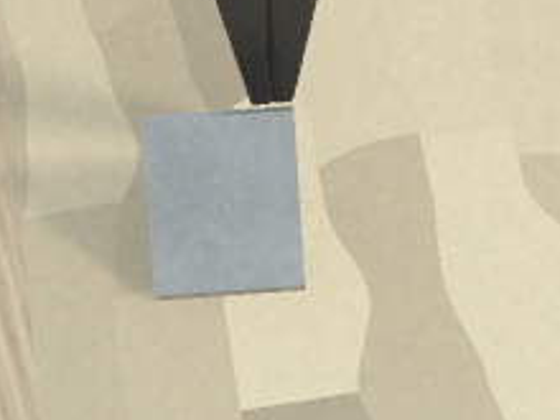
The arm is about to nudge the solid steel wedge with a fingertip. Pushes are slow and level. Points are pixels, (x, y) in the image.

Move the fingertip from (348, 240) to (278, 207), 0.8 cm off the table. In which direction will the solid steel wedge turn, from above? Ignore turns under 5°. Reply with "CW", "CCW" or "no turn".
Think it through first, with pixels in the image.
In the image, it goes mostly left.
The center of mass is at (223, 200). Projected to the push's height, it's at (224, 212).
The push's line passes above the center of mass.
Pushing left, above the center of mass, turns it counterclockwise.
Answer: CCW
